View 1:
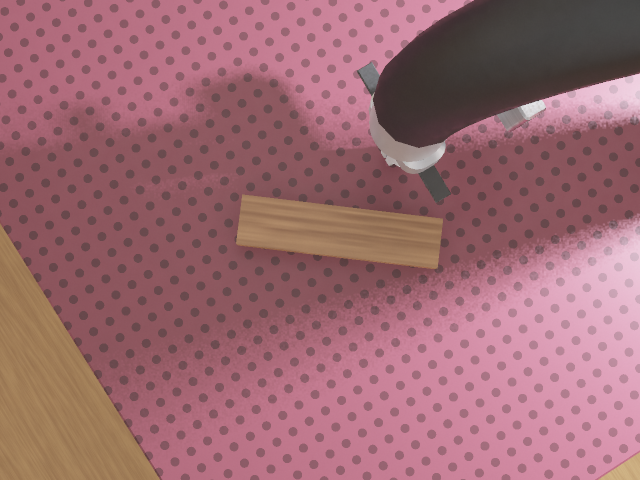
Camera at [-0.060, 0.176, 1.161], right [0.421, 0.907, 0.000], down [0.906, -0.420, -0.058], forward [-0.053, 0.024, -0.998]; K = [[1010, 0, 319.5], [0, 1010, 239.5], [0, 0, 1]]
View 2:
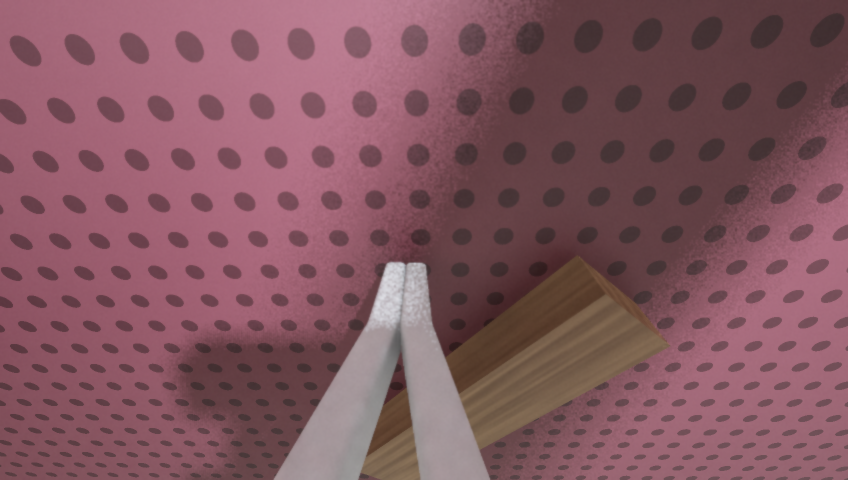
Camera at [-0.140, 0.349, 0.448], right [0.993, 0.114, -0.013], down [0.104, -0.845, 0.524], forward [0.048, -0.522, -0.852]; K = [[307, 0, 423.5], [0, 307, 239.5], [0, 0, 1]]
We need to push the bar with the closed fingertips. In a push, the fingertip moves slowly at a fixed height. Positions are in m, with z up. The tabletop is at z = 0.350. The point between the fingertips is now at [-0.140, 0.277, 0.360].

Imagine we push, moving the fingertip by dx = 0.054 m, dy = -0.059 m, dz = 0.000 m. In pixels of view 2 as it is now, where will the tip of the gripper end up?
[509, 387]

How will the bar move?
It slides, and turns clockwise by about 25° (seen from above).

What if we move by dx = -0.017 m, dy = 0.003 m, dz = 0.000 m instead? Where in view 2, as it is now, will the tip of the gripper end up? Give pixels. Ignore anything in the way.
[359, 269]
